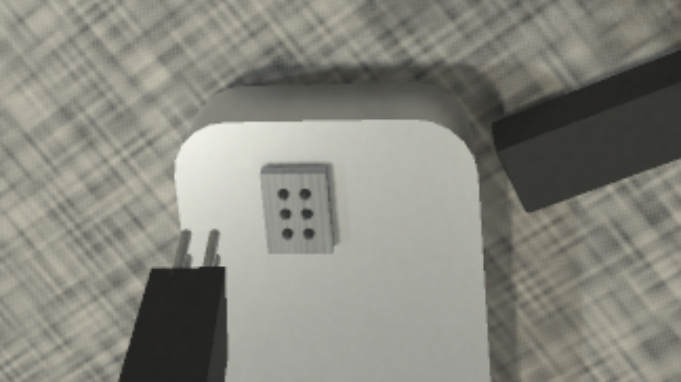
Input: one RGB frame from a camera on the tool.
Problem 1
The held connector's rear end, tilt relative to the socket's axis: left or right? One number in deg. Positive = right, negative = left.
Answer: 7
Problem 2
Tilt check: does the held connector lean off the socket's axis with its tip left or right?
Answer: left
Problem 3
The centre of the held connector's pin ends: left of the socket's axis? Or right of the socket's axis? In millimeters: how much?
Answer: left, 8 mm
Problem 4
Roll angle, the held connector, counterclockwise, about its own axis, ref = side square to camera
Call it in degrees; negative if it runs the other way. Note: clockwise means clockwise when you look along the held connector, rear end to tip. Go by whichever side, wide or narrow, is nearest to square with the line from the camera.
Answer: 12
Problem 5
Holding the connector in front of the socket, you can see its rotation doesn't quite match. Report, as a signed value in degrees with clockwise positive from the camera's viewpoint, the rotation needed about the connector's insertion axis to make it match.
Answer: -5 degrees
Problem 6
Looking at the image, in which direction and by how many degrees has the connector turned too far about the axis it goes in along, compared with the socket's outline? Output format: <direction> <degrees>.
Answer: clockwise 5
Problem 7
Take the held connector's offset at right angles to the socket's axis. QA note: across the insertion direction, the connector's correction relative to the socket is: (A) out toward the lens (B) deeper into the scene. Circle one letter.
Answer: B
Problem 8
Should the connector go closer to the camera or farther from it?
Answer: Farther
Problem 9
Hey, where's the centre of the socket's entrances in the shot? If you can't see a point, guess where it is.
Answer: [296, 214]
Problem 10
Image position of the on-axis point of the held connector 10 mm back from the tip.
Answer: [180, 357]
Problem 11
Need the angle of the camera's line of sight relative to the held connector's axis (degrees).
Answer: 42°
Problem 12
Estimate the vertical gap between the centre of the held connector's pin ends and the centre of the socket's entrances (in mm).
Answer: 19 mm
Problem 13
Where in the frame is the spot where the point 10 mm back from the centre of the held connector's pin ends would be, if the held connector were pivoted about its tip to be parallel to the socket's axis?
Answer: [165, 353]
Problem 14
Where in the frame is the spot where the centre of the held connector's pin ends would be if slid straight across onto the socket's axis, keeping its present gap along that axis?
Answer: [264, 355]
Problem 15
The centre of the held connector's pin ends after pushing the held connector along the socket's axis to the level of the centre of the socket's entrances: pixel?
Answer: [247, 137]
